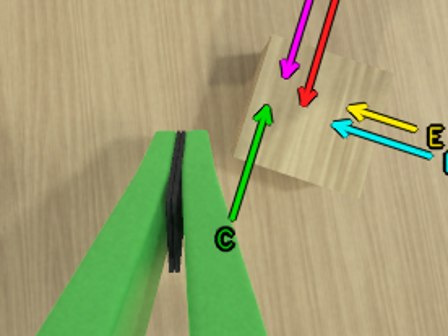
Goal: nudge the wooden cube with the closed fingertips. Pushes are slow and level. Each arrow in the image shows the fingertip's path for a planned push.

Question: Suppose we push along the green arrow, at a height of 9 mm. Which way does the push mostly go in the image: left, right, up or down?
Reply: up

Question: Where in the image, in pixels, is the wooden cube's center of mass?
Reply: (303, 115)

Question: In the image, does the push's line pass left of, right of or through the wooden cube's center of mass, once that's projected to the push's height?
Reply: Left of it

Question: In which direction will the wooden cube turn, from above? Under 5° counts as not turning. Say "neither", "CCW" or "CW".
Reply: CW
